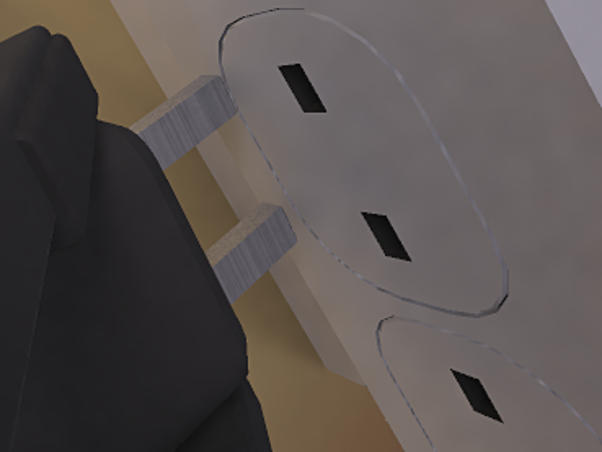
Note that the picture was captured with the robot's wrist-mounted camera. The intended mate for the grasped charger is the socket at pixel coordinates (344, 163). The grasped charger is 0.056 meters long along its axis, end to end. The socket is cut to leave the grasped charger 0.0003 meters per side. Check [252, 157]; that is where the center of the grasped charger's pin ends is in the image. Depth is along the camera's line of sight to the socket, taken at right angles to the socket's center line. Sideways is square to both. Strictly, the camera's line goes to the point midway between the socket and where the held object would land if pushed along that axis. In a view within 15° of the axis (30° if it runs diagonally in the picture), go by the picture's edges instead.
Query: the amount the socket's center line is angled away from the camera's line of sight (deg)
60
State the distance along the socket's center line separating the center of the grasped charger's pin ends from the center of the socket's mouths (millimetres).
1
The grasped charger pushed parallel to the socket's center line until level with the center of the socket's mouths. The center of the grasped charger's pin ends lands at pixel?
[259, 151]
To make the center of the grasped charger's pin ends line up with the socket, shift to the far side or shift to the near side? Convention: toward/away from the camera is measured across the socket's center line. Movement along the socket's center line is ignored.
Near side
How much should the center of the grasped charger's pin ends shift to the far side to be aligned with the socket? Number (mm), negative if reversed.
-16
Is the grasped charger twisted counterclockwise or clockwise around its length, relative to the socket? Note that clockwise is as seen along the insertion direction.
Clockwise
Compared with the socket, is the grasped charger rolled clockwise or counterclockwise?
Clockwise
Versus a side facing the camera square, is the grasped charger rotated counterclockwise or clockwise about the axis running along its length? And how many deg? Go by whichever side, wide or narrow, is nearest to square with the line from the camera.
28 degrees clockwise
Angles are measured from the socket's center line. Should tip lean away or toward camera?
toward
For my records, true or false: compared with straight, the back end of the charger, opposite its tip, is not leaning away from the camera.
True
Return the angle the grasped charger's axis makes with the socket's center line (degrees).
3
